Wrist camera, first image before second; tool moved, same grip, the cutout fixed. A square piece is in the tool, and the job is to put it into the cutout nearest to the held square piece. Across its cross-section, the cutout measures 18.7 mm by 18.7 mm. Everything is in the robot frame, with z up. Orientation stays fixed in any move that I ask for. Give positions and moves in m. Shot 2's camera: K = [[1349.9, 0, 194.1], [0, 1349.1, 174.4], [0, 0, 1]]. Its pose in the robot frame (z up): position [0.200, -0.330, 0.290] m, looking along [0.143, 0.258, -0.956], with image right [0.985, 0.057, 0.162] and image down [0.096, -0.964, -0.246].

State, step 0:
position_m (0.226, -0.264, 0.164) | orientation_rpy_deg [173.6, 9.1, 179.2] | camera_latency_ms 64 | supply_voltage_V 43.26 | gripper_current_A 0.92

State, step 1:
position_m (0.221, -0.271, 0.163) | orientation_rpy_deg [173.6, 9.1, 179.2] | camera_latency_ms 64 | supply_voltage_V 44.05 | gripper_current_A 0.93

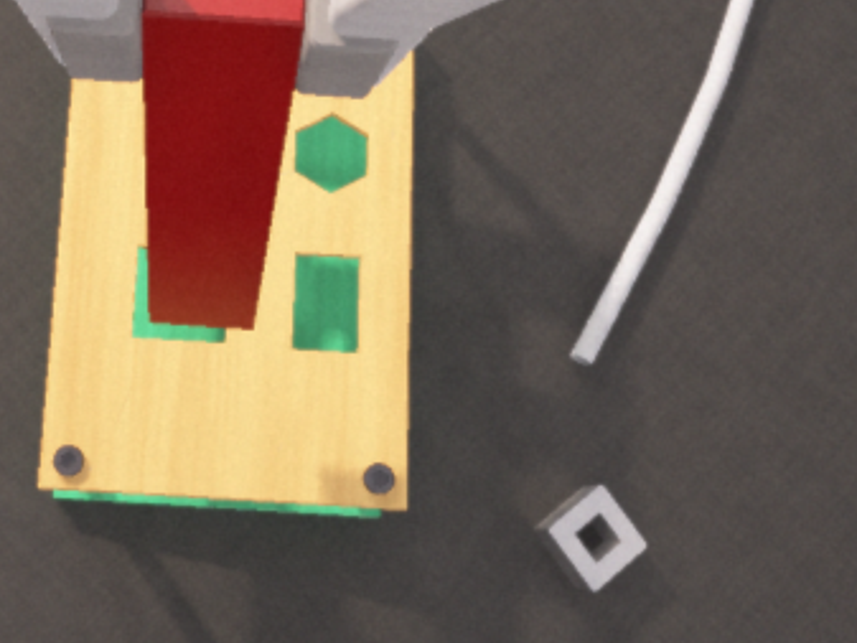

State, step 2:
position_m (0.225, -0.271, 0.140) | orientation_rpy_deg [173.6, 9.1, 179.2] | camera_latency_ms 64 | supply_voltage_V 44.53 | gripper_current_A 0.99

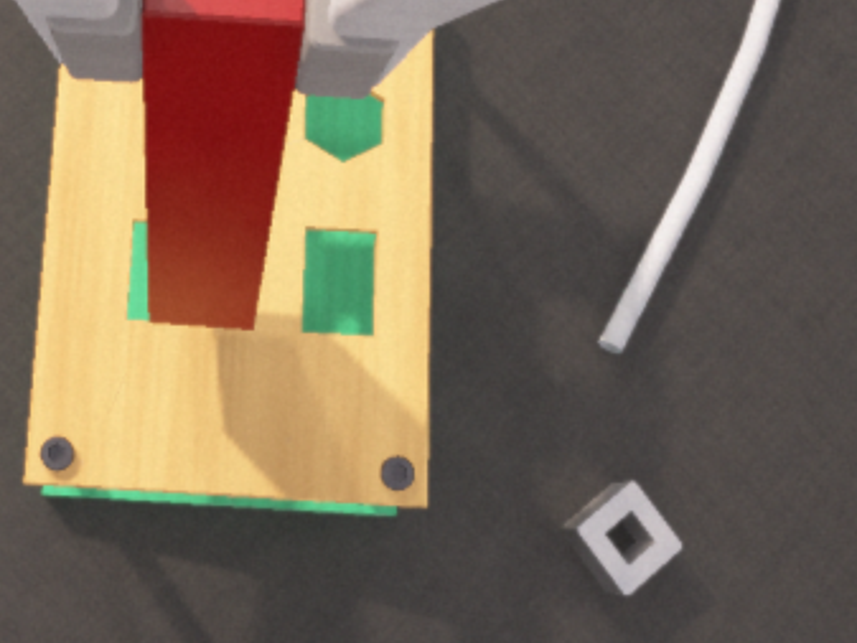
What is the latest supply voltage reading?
44.53 V

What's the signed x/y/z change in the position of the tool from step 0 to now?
(-0.001, -0.007, -0.024)

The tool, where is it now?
(0.225, -0.271, 0.140)

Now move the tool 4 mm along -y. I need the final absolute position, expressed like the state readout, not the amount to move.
(0.225, -0.275, 0.140)
